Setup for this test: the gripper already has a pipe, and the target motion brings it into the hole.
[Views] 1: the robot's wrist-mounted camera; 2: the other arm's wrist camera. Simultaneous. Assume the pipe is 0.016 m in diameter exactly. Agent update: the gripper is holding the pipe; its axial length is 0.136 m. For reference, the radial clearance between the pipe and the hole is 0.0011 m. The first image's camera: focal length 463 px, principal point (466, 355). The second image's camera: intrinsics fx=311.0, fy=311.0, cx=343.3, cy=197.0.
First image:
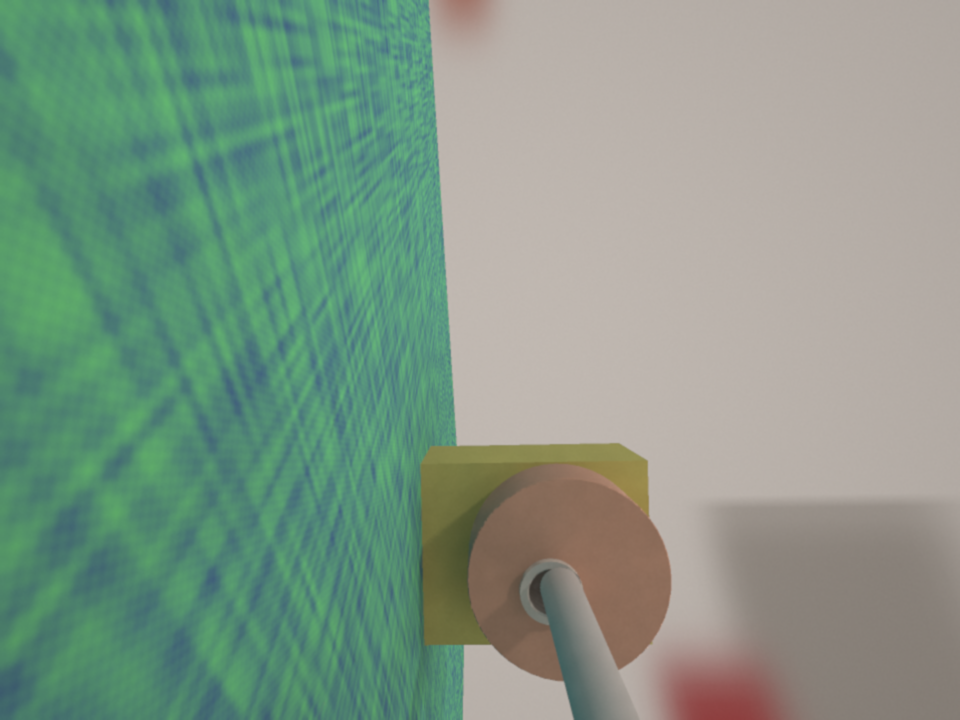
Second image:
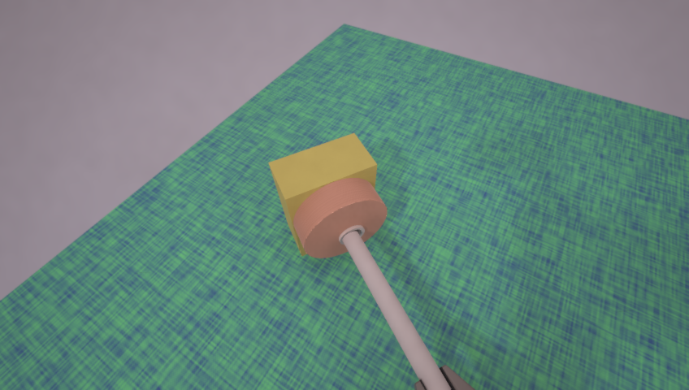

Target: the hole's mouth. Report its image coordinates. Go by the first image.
(551, 593)
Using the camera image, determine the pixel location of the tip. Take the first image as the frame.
(560, 587)
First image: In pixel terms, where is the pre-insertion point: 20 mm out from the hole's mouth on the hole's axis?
(560, 621)
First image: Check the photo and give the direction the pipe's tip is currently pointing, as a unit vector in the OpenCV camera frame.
[0.03, 0.00, 1.00]
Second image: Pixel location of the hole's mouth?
(352, 236)
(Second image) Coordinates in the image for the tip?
(350, 236)
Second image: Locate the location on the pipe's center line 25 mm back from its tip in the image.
(363, 259)
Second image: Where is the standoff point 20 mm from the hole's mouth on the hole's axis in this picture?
(362, 254)
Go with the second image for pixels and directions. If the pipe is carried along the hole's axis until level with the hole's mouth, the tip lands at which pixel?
(349, 235)
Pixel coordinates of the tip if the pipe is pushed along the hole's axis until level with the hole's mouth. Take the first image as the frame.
(559, 586)
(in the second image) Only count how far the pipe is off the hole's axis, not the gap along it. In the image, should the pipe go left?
No
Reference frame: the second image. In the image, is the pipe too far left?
Yes
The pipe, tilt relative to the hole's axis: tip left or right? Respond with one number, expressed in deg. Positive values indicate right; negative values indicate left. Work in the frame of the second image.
-0.7
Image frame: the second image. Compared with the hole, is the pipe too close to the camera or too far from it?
Too close
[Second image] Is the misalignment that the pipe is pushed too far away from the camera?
No
